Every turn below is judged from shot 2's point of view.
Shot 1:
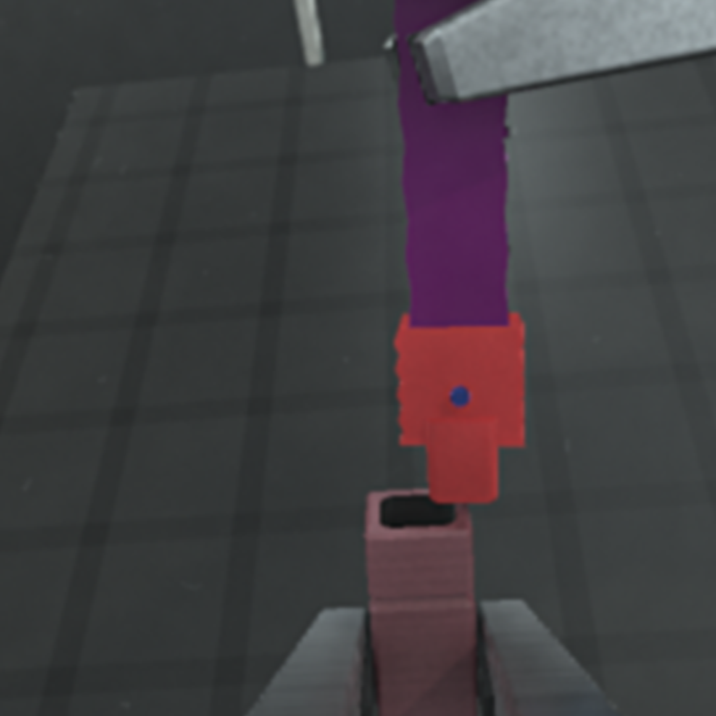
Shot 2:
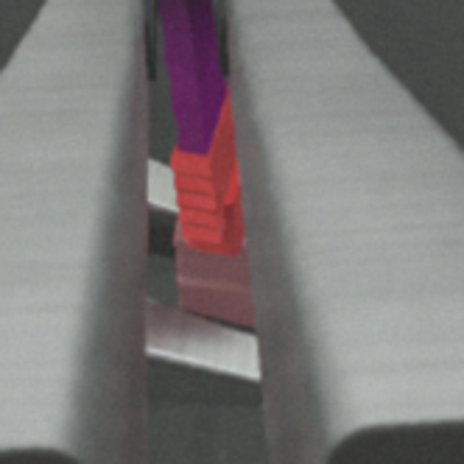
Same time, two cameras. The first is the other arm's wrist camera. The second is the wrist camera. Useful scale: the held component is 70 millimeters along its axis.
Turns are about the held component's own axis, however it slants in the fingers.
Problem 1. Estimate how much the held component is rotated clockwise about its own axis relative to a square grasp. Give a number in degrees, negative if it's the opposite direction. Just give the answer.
+18
